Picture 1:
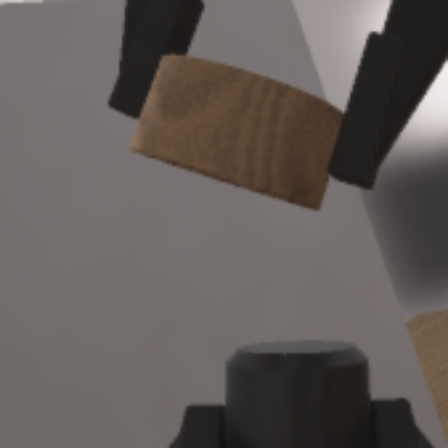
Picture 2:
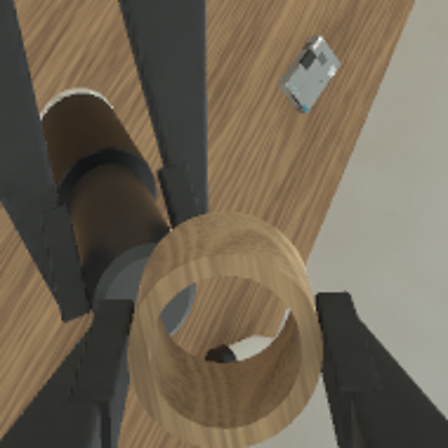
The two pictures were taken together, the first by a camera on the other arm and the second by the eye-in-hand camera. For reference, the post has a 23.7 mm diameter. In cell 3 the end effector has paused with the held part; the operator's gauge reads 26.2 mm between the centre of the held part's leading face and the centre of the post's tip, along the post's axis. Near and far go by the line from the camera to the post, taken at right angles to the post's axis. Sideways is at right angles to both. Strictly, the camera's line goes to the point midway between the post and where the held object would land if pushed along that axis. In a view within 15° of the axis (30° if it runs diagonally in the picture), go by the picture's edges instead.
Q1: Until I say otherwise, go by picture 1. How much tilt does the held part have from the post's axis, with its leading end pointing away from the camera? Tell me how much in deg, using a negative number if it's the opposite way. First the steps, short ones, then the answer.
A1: If it were straight, the held part would be seen about 96° from end-on
It's seen about 91° from end-on
Its rear end leans 96 - 91 = 5° closer to the camera, so its leading end points farther from the camera
Final answer: +5
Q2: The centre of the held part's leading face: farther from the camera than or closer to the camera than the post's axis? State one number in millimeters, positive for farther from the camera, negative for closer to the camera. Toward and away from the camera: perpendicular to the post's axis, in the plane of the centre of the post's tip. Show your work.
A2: Picture 1: leading end at (223, 180), post at (296, 346)
Picture 2: leading end at (224, 296), post at (147, 301)
Let g be the gap along the axis, d the offset away from picture 1's camera, and s the offset to the right in picture 1
s ≈ -12.0 mm
In picture 1 it looks 25.0 mm out along the axis: 1.0 g + 0.1 d = 25.0
In picture 2 it looks 6.2 mm out along the axis: 0.54 g + 0.84 d - 0.1 s = 6.2
Solving: g = 26.1 mm, d = -10.8 mm
Final answer: -10.8
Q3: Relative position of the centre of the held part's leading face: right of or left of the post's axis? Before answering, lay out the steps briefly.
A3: Leading end at (223, 180), post at (296, 346)
Gap along the axis ≈ 26.2 mm
Pushed straight on, it lands at (221, 356)
Its miss has a component of 75.6 px left
Scale that way ≈ 6.32 px/mm
Offset = 75.6 / 6.32 = 12.0 mm
Final answer: left
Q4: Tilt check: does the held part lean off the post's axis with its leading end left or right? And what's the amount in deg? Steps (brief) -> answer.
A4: Leading end at (223, 180)
10 mm back along its center line: (243, 122)
If it were straight, that would be at (224, 119)
The difference has a component of 19.2 px right
At about 6.01 px/mm, that's 19.2 / 6.01 = 3.2 mm
Its rear end leans asin(3.2 / 10) = 19° that way, so its leading end points left
Final answer: left, 19 degrees
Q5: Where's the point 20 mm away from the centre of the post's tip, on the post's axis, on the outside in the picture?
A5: (294, 221)
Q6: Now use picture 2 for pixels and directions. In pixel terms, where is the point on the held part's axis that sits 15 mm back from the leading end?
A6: (225, 349)
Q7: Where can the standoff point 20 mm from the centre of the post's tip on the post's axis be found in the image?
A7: (170, 357)
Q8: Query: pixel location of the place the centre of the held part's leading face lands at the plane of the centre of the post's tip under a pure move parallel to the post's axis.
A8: (186, 234)
